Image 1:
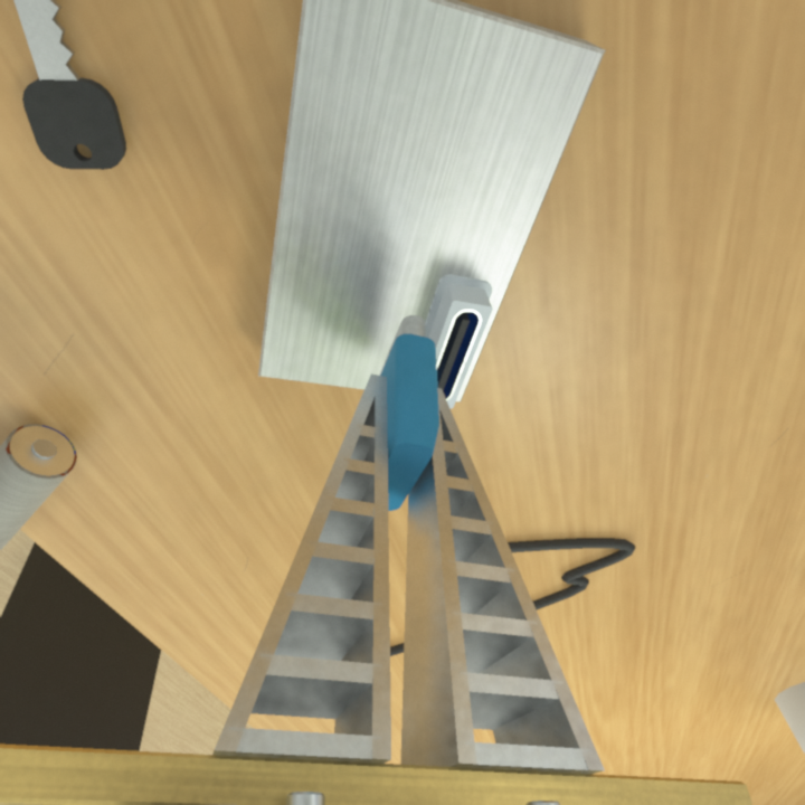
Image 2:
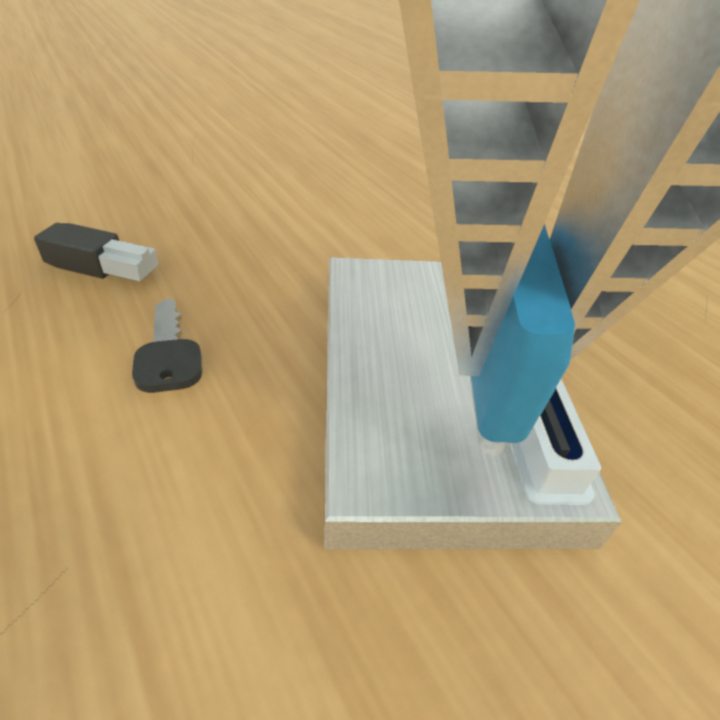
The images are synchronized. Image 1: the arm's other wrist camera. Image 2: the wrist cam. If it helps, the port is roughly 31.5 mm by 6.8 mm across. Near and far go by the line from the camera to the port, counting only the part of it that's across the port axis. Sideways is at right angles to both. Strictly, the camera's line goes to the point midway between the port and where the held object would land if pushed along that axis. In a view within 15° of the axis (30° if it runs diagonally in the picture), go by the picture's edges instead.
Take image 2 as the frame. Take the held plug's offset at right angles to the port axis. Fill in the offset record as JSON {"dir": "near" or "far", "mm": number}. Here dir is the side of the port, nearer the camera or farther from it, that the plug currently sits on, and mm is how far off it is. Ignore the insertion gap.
{"dir": "near", "mm": 8}
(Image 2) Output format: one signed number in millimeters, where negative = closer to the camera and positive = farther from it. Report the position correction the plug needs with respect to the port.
8
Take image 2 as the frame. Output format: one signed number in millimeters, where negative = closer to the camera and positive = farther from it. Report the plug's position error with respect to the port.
-8
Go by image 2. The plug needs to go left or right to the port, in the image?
Right
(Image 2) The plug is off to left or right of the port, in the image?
Left
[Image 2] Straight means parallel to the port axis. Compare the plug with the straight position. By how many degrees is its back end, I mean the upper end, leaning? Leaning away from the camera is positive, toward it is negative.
-10.8°
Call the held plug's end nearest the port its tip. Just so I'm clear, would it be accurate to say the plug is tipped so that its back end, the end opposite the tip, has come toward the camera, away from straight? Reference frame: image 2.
Yes
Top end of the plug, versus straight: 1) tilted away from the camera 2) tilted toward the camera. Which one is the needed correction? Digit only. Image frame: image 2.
1
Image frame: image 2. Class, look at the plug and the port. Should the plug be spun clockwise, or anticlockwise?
anticlockwise
